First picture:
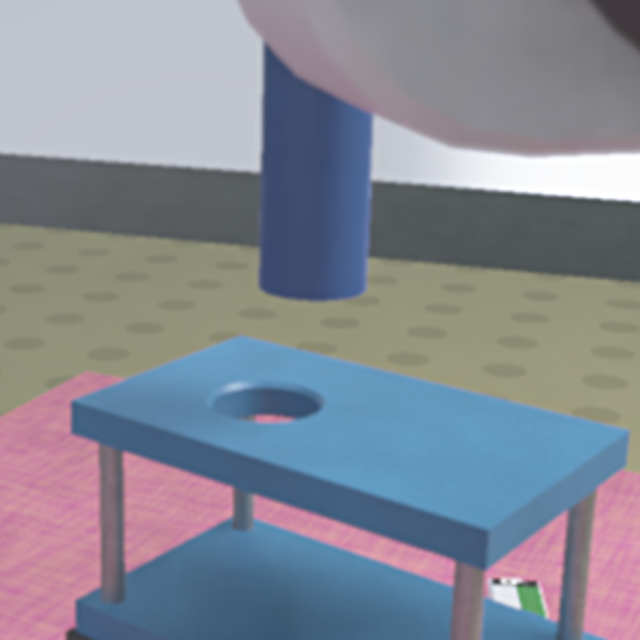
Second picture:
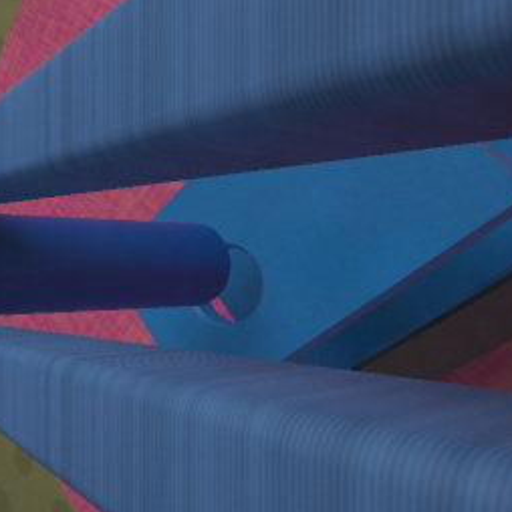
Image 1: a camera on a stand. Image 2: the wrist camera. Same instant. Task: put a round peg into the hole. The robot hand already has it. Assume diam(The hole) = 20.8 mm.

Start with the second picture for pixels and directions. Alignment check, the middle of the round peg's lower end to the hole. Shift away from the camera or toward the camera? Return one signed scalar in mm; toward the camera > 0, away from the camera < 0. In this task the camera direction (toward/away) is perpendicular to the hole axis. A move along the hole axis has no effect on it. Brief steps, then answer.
The second picture: leading end at (192, 264), hole at (223, 285)
The first picture: leading end at (312, 286), hole at (265, 400)
Let g be the gap along the axis, d the offset away from the second picture's camera, and s the offset downward in the second picture
s ≈ -5.3 mm
In the second picture it looks 6.2 mm out along the axis: 0.58 g + 0.81 d + 0.02 s = 6.2
In the first picture it looks 20.8 mm out along the axis: 0.94 g + 0.33 d - 0.1 s = 20.8
Solving: g = 25.2 mm, d = -10.2 mm
=> -10.2
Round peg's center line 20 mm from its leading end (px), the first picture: (315, 177)
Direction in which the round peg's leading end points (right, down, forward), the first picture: [0.00, 0.96, 0.29]
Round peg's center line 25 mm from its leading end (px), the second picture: (114, 264)
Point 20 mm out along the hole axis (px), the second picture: (172, 286)
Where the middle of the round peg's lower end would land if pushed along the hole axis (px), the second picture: (258, 264)
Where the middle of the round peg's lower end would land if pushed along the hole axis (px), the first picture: (308, 417)

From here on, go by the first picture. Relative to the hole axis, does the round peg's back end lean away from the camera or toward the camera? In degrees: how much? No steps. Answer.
0°
